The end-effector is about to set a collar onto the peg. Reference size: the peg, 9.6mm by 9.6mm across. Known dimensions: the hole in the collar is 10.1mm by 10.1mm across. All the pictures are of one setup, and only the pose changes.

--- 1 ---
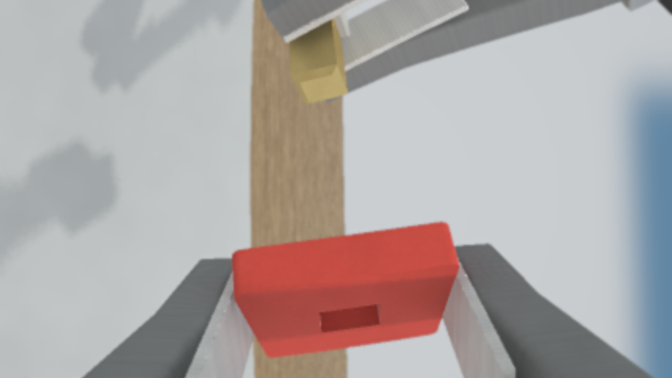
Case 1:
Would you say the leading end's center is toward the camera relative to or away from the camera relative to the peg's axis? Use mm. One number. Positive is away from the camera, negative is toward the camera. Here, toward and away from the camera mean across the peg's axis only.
1.5

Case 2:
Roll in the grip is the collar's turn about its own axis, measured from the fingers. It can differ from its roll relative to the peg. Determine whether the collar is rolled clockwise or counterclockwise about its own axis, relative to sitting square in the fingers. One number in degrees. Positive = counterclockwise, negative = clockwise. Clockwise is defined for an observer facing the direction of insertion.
0.0

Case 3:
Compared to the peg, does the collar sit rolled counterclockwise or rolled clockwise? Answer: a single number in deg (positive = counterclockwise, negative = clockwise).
-11.9

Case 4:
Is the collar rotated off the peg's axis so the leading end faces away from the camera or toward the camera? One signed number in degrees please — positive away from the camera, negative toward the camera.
1.3
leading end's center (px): x=344, y=279
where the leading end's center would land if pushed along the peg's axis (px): x=325, y=93

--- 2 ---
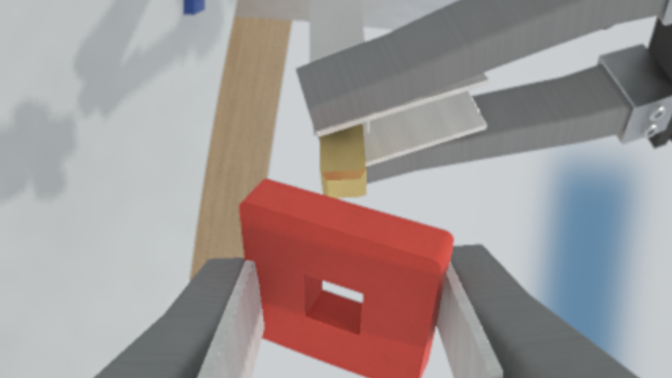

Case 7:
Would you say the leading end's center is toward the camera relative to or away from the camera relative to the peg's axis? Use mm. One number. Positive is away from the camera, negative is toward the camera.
-11.8

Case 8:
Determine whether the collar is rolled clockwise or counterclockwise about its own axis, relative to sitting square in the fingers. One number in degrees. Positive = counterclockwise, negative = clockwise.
-5.0

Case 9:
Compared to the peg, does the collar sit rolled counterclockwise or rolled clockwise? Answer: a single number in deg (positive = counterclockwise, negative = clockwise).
0.0

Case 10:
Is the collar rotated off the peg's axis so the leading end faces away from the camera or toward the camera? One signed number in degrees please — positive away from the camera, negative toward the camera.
21.9
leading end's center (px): x=349, y=277
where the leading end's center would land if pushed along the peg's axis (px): x=343, y=155

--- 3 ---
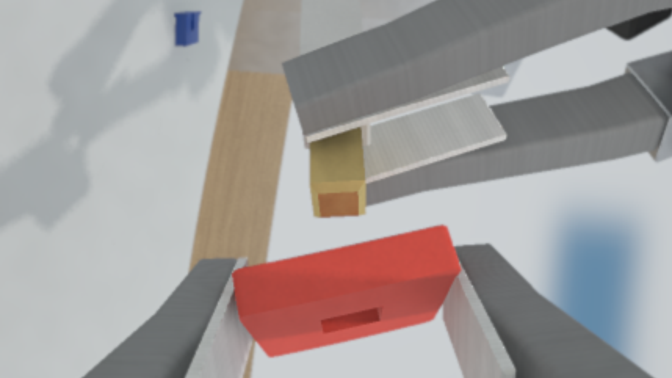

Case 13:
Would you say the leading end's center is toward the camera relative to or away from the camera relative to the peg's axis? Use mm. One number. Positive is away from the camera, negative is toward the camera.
5.1

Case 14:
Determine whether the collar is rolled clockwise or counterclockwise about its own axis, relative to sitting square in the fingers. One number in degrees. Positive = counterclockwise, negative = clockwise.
-1.2

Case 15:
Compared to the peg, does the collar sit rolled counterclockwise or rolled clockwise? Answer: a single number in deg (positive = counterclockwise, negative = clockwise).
0.0

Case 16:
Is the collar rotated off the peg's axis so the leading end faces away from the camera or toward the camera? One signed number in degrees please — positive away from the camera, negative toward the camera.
-12.9
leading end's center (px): x=342, y=280
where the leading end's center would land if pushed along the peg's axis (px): x=339, y=222
